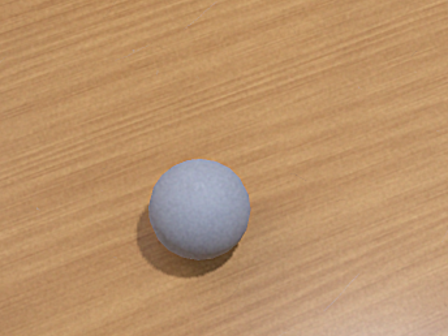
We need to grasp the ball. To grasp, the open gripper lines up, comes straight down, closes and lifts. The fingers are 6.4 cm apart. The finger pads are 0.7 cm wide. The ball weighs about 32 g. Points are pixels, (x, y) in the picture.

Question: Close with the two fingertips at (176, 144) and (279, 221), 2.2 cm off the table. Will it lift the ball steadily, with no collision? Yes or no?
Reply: No
